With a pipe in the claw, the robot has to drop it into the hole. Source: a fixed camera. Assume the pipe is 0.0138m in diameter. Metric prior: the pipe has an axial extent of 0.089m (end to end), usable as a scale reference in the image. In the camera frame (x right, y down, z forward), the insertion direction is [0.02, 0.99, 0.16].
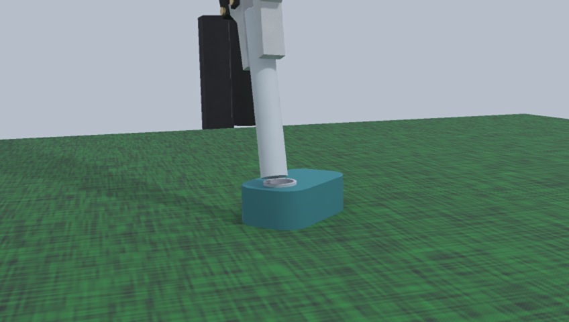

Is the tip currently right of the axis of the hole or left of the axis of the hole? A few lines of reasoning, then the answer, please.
Tip at (274, 177), hole at (279, 181)
Gap along the axis ≈ 3.4 mm
Pushed straight in, it lands at (274, 183)
Its miss has a component of 5.3 px left
Scale that way ≈ 1.94 px/mm
Offset = 5.3 / 1.94 = 2.7 mm
Answer: Left

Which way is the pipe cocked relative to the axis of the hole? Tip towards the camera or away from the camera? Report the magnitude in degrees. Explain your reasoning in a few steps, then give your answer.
If it were straight, the pipe would be seen about 79° from end-on
It's seen about 97° from end-on
Its top leans 97 - 79 = 18° away from the camera, so its tip points towards the camera
Answer: Towards, 18°
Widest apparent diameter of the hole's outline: 28 px
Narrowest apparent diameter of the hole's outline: 5 px
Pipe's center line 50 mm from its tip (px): (264, 82)
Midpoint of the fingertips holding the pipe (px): (263, 63)
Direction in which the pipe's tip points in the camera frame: [0.10, 0.98, -0.14]
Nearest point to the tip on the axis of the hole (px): (279, 174)
